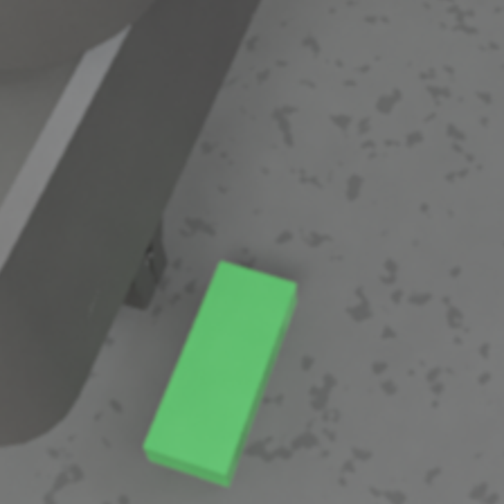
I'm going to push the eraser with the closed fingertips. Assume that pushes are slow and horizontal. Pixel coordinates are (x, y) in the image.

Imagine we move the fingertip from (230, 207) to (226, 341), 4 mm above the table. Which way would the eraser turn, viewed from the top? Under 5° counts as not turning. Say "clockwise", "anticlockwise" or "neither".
neither
